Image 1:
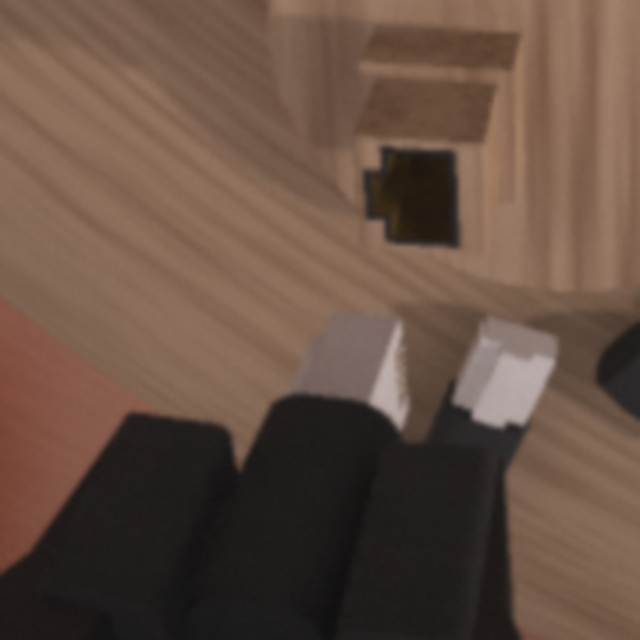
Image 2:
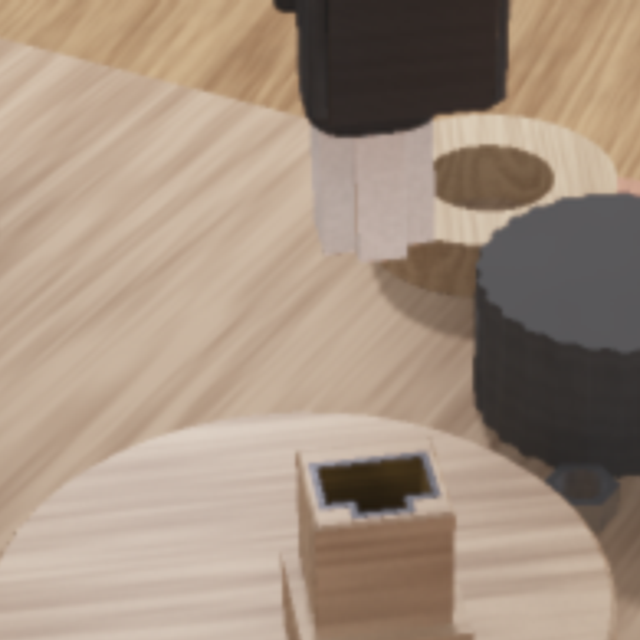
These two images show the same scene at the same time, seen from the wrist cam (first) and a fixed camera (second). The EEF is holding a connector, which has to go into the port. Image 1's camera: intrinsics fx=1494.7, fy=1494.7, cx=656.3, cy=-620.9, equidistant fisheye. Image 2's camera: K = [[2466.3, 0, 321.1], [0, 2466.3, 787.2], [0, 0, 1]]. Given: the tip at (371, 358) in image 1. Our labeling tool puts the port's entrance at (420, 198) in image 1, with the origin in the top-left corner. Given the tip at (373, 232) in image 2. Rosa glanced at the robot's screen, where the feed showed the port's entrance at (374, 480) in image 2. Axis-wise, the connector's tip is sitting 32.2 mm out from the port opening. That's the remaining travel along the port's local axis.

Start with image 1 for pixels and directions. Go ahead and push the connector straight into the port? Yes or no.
No. Swing the connector's tail end 3 degrees to the right, pivoting on its tip. Then push it straight in.

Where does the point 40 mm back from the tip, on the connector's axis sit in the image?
(267, 632)

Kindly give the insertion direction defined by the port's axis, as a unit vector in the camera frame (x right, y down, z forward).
[0.00, 0.00, 1.00]

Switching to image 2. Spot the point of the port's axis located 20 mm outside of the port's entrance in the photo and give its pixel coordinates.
(373, 330)

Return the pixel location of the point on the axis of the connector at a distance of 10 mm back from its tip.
(371, 148)

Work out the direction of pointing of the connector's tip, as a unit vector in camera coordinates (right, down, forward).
[0.04, 0.69, 0.72]

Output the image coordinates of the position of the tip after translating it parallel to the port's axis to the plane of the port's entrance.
(375, 481)

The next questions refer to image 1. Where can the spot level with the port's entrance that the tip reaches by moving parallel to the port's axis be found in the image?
(417, 198)

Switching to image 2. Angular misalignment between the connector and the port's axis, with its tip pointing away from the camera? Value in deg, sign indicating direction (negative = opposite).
2

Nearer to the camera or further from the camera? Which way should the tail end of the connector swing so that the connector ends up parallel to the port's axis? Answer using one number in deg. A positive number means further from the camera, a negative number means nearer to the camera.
2
